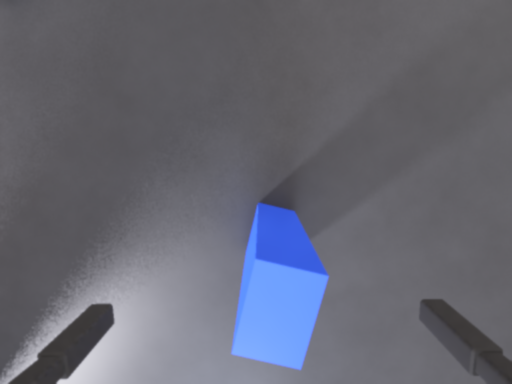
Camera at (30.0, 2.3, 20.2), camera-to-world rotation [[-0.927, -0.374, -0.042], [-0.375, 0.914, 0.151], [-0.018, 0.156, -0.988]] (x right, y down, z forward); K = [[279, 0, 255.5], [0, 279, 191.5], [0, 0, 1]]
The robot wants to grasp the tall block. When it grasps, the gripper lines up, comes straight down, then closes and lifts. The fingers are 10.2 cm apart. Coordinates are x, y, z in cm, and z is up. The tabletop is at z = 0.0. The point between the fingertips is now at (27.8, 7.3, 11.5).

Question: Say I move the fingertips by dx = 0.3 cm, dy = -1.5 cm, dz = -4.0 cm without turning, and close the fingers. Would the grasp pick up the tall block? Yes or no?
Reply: No

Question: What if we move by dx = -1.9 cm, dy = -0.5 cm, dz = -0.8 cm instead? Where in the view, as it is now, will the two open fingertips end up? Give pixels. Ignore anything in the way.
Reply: (178, 307) and (461, 303)

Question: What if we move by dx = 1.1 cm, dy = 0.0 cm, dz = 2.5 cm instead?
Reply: (21, 358) and (438, 354)

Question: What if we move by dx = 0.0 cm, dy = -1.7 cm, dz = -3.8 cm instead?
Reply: (167, 234) and (390, 230)

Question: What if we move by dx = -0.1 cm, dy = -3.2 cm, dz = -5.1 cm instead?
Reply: (188, 201) and (393, 196)

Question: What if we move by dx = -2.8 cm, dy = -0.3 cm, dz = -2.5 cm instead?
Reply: (208, 297) and (449, 294)

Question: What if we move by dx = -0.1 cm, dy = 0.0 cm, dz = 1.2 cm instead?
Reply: (95, 339) and (445, 335)

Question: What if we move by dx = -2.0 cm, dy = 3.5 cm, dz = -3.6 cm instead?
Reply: (169, 345) and (379, 342)

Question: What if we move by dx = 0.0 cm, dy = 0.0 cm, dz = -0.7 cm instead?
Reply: (124, 302) and (407, 298)
